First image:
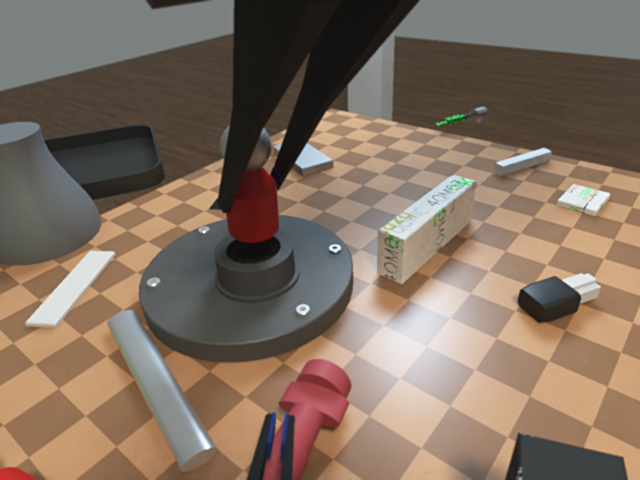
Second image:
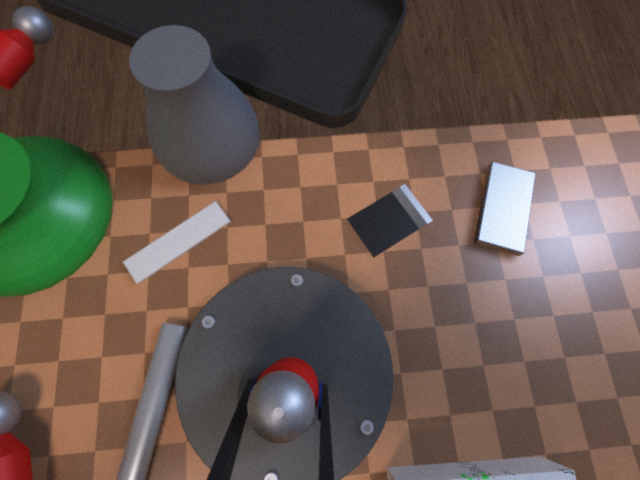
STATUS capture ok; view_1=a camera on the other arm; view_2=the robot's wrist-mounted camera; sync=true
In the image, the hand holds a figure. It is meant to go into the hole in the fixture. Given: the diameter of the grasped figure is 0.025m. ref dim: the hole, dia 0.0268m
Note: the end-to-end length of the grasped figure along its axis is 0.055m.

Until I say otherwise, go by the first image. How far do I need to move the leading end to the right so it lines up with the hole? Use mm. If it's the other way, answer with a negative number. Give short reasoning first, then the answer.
Leading end at [253, 227], hole at [253, 247]
Gap along the axis ≈ 7.4 mm
Pushed straight in, it lands at [255, 240]
Its miss has a component of 3.3 px to the right
Scale that way ≈ 2.04 px/mm
Offset = 3.3 / 2.04 = 1.6 mm
Answer: -1.6

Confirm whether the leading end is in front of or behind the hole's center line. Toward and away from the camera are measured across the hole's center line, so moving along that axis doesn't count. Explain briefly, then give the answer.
Leading end at [253, 227], hole at [253, 247]
Gap along the axis ≈ 7.4 mm
Pushed straight in, it lands at [255, 240]
Its miss has a component of 7.1 px away from the viewer
Scale that way ≈ 1.1 px/mm
Offset = 7.1 / 1.1 = 6.5 mm
Answer: behind

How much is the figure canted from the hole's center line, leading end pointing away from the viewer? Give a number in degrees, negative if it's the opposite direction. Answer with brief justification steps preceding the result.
If it were straight, the figure would be seen about 59° from end-on
It's seen about 55° from end-on
Its tail end leans 59 - 55 = 4° toward the viewer, so its leading end points away from the viewer
Answer: +4
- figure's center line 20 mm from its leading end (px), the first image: [250, 193]
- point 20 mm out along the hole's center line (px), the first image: [248, 212]
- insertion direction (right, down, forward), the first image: [0.05, 0.83, 0.55]
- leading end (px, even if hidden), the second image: [290, 386]
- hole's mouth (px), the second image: [279, 395]
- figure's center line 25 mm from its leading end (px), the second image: [285, 396]
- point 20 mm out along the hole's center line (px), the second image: [275, 399]
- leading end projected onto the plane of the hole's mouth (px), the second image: [290, 385]
